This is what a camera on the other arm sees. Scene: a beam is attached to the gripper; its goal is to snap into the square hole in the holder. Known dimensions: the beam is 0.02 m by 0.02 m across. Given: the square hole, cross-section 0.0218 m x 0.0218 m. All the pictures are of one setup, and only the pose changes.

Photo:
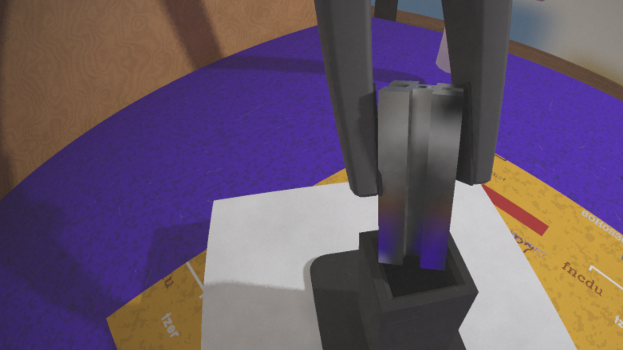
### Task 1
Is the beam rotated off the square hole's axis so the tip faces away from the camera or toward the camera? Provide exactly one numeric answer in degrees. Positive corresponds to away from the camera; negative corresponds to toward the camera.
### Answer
-14
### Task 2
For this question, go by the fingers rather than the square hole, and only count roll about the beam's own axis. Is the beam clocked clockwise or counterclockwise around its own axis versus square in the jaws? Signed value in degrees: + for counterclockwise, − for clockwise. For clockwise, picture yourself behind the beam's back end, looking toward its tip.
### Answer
-27
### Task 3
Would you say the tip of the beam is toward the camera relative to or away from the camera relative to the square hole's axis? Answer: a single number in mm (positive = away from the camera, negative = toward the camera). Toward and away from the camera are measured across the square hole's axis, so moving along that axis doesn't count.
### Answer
2.3
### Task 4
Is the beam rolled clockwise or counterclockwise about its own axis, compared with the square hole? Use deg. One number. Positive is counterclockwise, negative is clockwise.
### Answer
-27
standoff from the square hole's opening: 3.7 mm

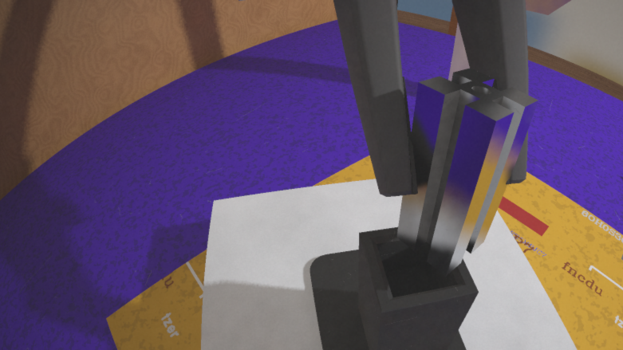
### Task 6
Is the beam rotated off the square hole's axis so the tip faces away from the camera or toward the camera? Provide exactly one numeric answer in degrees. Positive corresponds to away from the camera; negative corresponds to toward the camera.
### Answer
0
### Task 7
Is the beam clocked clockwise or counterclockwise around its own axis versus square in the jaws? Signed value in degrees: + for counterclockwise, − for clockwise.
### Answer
30
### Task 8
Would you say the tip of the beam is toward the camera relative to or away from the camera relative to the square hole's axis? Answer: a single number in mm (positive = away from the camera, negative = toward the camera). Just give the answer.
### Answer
3.9
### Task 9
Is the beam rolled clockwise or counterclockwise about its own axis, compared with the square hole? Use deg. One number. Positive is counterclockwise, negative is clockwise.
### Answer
30
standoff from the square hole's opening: 8.6 mm

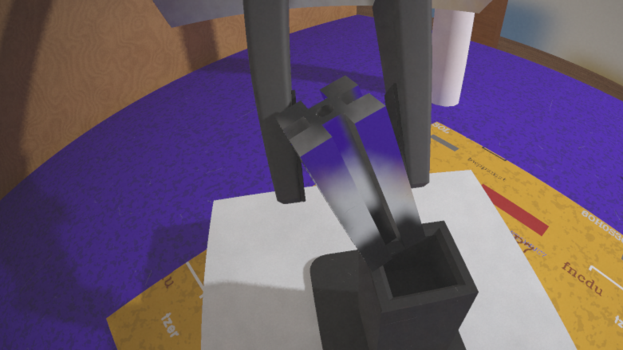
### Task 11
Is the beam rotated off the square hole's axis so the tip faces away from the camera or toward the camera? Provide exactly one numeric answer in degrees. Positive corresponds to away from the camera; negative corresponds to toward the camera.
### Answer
11
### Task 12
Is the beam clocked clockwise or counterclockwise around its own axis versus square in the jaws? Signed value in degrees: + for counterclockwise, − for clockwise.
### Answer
17
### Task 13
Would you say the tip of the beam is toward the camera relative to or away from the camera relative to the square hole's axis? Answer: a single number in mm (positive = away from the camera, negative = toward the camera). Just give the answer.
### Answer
5.5
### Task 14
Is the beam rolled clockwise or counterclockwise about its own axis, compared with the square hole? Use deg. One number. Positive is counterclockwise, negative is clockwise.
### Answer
16
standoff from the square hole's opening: 4.7 mm

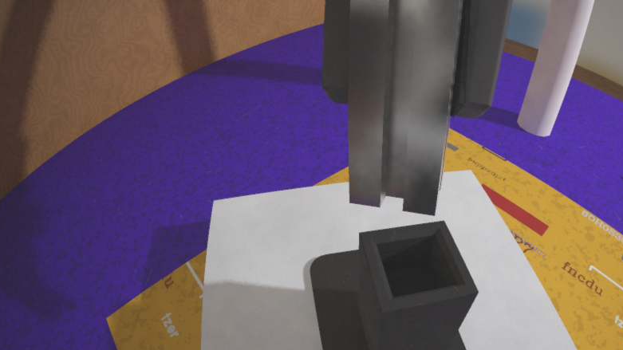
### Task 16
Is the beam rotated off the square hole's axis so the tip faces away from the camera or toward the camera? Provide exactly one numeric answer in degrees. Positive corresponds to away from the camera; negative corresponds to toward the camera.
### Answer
-12
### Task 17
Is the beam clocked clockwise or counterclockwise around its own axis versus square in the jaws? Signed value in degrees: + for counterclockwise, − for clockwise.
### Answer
-9
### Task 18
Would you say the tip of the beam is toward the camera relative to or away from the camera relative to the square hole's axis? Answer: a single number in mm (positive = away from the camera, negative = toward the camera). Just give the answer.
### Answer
-3.6
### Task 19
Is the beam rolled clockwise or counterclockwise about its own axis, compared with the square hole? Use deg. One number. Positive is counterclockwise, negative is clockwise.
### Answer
-28
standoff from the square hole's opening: 32.1 mm

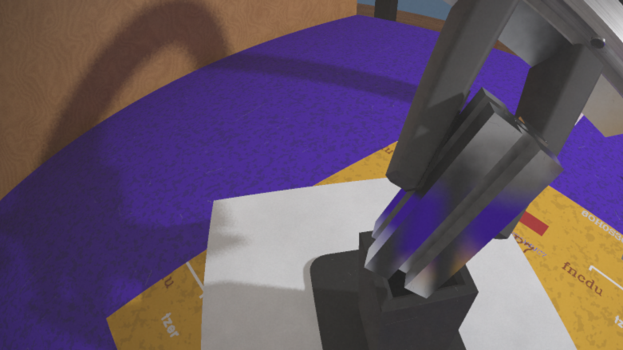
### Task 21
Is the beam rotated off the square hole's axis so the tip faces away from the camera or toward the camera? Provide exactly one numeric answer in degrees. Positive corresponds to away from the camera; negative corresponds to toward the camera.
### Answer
-10
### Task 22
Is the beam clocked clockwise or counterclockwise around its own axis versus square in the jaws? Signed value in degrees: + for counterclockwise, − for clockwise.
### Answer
-1
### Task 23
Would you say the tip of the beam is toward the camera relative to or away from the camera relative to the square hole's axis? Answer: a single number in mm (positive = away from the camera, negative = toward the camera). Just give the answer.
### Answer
-7.9
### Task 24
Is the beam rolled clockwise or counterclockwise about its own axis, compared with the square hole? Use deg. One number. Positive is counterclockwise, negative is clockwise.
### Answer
-24
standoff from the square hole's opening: 9.7 mm
